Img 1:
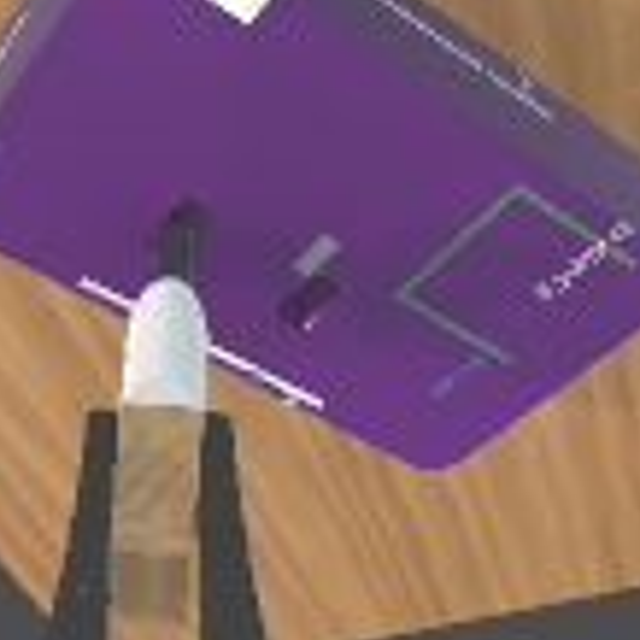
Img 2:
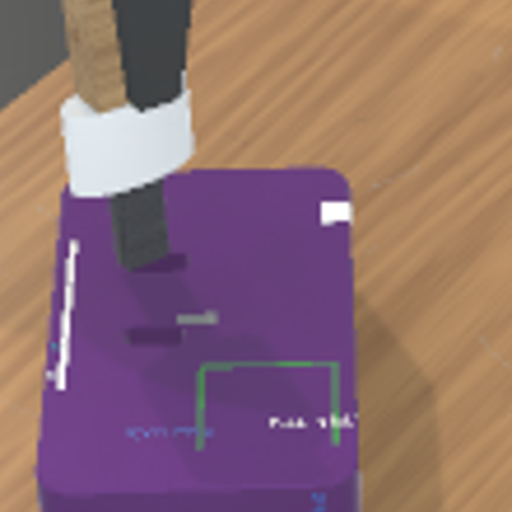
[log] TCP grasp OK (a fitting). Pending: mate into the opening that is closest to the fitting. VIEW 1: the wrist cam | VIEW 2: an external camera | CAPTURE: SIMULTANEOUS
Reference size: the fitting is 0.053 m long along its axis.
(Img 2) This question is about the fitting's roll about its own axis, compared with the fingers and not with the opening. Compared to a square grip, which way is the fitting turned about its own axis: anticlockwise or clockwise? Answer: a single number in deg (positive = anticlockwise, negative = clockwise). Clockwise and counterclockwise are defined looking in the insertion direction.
0
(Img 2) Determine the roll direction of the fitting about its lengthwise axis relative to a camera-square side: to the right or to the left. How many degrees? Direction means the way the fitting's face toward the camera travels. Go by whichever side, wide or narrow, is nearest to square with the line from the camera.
Hard to tell from this view: probably between 4° left and 33° right. I'd look again from closer, or from another side.
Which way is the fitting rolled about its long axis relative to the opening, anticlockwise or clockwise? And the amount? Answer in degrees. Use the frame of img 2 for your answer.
33° anticlockwise
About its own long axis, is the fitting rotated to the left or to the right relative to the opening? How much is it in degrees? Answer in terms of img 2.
33° right
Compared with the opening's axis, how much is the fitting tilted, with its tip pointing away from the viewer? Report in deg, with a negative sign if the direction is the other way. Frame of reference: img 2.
-1
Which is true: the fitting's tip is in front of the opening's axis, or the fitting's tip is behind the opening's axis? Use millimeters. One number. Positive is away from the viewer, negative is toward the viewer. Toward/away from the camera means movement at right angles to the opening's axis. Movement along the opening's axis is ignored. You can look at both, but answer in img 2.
0
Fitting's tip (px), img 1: (174, 252)
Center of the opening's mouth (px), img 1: (181, 230)
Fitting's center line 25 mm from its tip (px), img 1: (163, 395)
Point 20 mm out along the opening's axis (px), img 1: (179, 339)
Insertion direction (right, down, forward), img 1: [0.04, -0.80, 0.60]
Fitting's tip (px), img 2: (143, 257)
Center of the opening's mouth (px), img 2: (158, 261)
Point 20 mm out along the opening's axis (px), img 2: (152, 160)
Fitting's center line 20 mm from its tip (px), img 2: (131, 156)
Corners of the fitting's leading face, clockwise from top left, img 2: (115, 261), (158, 243), (170, 254), (128, 271)
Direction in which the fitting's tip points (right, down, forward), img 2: [0.02, 0.83, 0.55]
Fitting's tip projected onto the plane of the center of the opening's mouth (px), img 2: (143, 264)
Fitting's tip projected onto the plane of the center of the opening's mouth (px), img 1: (175, 245)
